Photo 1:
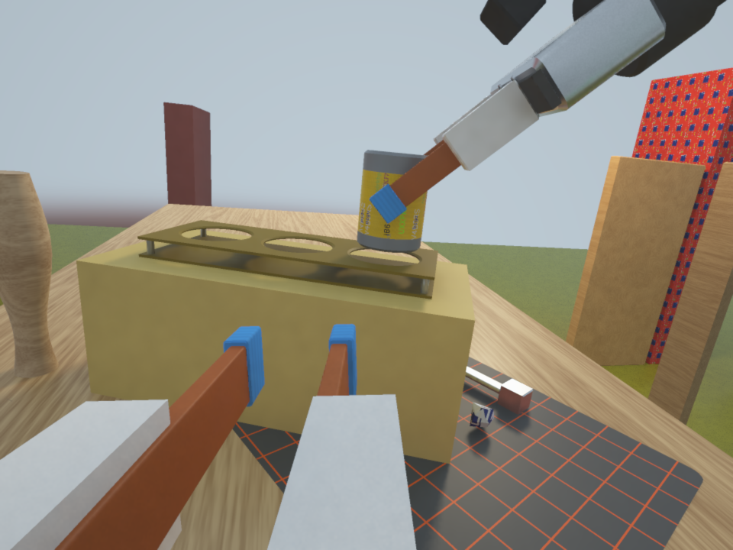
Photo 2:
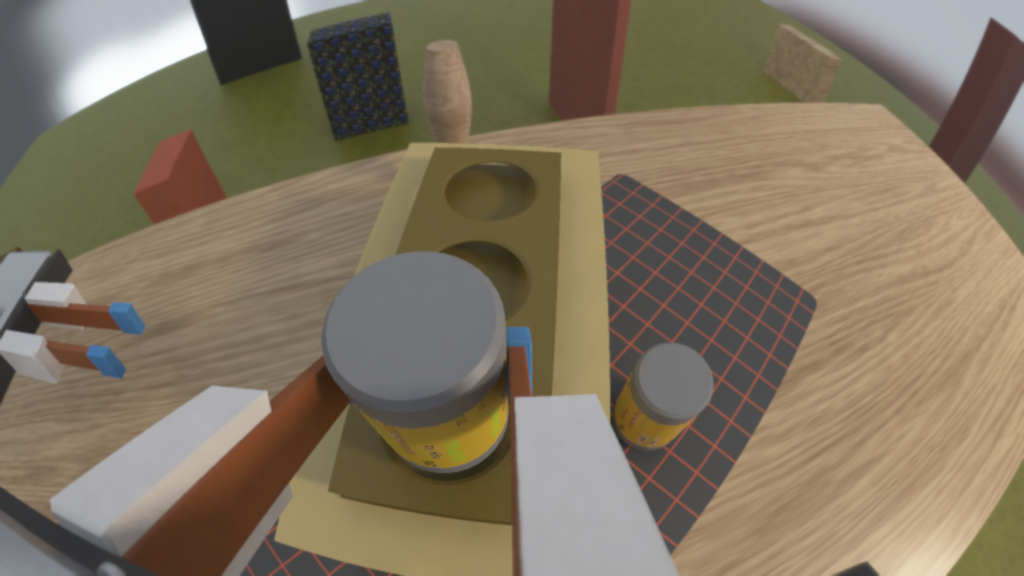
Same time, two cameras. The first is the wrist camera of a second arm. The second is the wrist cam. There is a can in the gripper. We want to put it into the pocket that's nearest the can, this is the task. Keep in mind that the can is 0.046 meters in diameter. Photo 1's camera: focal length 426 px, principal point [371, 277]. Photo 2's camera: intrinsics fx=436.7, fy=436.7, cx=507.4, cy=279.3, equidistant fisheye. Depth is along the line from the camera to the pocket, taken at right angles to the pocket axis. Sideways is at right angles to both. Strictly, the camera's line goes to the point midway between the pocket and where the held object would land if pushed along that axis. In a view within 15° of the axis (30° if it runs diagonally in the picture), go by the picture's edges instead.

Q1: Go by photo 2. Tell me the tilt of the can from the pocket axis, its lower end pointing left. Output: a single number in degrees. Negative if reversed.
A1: 0

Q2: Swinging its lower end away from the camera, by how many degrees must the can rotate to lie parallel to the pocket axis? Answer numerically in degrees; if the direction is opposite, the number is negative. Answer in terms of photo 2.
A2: 0

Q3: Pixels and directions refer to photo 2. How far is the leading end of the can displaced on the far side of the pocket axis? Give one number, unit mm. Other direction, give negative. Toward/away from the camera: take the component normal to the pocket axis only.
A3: -2
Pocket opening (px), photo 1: [384, 255]
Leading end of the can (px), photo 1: [388, 245]
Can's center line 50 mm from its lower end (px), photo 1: [395, 174]
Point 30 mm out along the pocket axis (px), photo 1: [389, 214]
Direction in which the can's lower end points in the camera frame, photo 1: [-0.09, 0.95, 0.29]
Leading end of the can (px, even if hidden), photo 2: [445, 413]
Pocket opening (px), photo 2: [447, 415]
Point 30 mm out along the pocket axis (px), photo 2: [434, 384]
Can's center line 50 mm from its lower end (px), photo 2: [419, 348]
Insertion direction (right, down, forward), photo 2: [0.01, 0.61, 0.79]
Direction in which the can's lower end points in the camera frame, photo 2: [0.01, 0.61, 0.79]
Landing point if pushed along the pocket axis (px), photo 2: [448, 419]
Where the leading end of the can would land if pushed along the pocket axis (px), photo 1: [387, 255]
